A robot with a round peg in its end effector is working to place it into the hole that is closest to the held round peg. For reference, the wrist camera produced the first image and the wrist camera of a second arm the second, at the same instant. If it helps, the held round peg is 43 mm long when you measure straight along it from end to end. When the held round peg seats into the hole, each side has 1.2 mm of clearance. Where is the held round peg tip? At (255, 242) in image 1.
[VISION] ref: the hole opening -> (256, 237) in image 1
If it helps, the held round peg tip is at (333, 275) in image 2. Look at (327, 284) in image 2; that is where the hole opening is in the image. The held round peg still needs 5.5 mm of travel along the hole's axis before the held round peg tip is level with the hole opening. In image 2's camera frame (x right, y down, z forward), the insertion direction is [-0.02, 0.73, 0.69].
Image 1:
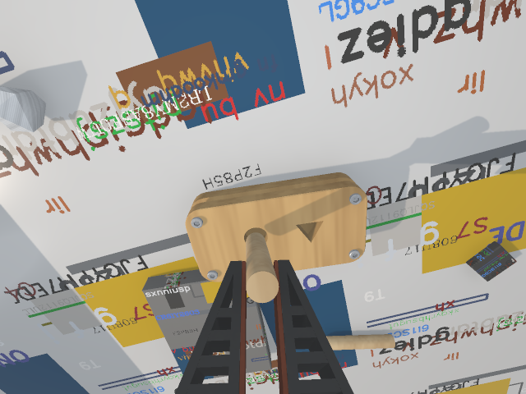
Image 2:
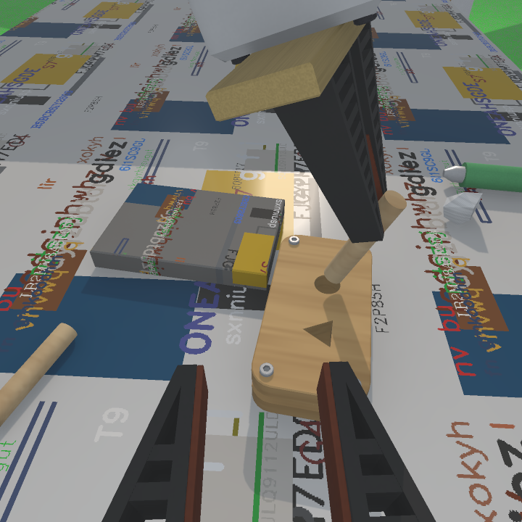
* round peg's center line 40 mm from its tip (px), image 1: (261, 282)
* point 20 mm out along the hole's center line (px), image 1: (257, 269)
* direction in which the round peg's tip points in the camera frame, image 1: [-0.07, -0.08, 0.99]
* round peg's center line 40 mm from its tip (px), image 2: (390, 205)
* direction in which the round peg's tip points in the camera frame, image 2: [-0.35, 0.59, 0.73]
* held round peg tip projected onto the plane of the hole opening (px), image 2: (331, 284)
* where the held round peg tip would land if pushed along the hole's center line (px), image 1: (255, 234)

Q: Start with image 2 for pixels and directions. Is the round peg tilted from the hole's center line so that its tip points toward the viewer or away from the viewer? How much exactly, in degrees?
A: away, 3°

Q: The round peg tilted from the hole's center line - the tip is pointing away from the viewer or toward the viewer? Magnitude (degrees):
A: away, 3°

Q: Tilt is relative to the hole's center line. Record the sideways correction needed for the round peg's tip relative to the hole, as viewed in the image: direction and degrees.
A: Right, 21°

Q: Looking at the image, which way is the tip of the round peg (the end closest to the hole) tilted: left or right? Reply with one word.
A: left

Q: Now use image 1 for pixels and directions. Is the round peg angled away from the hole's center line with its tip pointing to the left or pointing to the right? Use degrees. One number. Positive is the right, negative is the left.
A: -2

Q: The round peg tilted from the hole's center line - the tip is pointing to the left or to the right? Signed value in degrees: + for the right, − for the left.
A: -2
